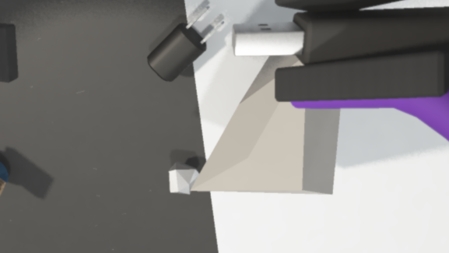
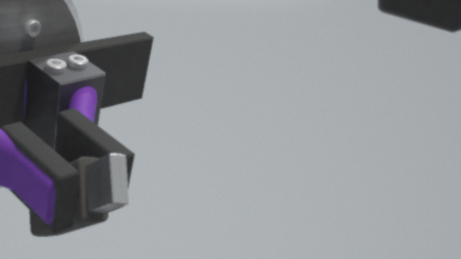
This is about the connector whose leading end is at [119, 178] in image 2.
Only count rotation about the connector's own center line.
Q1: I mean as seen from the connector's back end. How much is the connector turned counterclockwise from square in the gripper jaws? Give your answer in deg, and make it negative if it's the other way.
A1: 20
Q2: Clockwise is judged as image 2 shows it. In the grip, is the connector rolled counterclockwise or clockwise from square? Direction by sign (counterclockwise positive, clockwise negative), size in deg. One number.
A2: -20
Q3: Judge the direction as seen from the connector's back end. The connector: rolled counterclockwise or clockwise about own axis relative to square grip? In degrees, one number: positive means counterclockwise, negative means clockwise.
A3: 20
